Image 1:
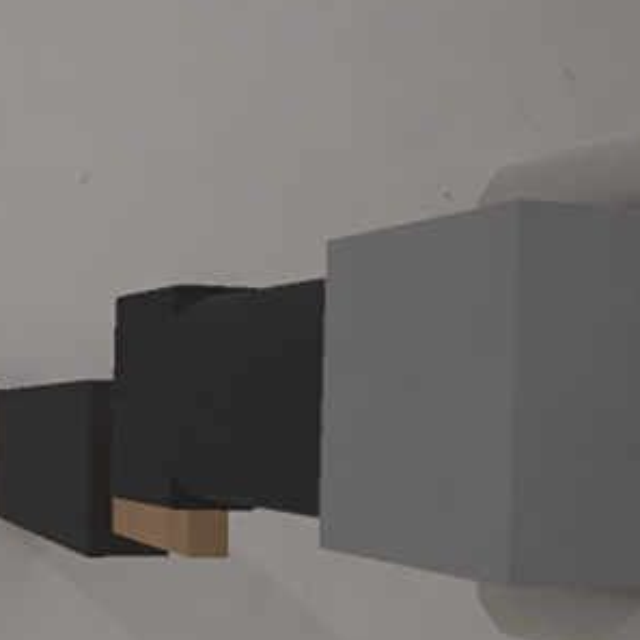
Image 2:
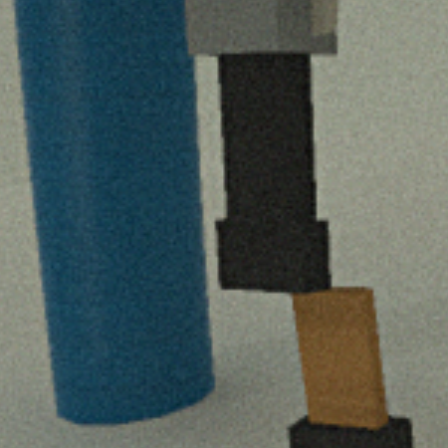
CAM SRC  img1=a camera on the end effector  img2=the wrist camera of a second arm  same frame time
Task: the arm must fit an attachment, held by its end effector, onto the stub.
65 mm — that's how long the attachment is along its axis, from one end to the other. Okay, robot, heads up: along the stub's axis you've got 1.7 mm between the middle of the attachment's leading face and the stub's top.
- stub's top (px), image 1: x=208, y=480
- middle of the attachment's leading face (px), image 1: x=151, y=398
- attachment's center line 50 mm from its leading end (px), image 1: x=477, y=398
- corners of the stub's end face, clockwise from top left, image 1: x=187, y=402, x=227, y=402, x=228, y=557, x=188, y=557
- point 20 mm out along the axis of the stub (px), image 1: x=284, y=491
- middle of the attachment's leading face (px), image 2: x=274, y=288
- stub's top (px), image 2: x=331, y=289
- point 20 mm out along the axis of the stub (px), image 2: x=319, y=194
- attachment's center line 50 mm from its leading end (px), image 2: x=263, y=37
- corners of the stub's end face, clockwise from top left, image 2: x=290, y=290, x=302, y=284, x=373, y=287, x=361, y=293
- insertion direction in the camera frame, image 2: [0.09, 0.94, 0.34]
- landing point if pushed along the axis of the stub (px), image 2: x=276, y=296
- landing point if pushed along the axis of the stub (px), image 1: x=146, y=398
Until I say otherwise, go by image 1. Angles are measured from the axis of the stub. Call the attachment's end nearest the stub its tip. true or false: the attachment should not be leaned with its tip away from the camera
false
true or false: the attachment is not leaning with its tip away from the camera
true
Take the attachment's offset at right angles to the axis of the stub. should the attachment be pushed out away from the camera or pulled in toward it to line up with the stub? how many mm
pushed out away from the camera, 7.5 mm
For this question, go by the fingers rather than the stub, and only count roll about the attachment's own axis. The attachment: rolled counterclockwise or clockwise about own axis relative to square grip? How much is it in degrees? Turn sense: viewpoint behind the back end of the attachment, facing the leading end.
clockwise, 2°
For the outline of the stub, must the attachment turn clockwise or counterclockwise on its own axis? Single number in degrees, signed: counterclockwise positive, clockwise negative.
+2
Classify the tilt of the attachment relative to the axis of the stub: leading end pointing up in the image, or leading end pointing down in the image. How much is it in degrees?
0°
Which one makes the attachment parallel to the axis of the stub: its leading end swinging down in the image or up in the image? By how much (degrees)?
0°
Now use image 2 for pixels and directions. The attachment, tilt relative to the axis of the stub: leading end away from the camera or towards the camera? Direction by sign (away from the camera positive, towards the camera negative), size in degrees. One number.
-6
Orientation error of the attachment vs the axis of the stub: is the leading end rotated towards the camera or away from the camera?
towards
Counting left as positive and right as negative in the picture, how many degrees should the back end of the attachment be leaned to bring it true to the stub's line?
5°
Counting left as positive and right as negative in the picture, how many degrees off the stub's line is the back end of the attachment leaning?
-5°
